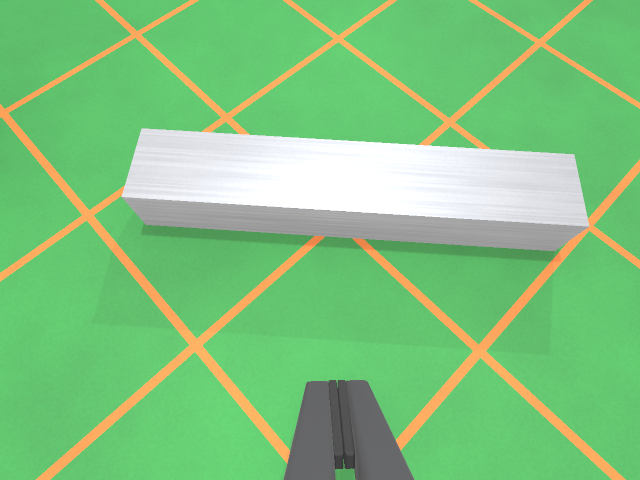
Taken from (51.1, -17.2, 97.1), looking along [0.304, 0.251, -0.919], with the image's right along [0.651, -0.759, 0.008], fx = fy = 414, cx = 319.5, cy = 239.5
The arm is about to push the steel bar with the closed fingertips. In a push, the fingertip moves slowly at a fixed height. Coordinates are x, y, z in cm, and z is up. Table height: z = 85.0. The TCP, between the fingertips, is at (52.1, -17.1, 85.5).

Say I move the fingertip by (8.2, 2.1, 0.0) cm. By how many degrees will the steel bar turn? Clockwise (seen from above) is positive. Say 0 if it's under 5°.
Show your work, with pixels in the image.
The push goes from (336, 386) to (444, 147).
In the image, it goes mostly up.
The center of mass is at (351, 190). Projected to the push's height, it's at (351, 197).
The push's line passes right of the center of mass.
Pushing up, right of the center of mass, turns it counterclockwise.
Answer: -28

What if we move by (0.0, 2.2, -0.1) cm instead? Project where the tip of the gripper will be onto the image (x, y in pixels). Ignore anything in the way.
(276, 332)
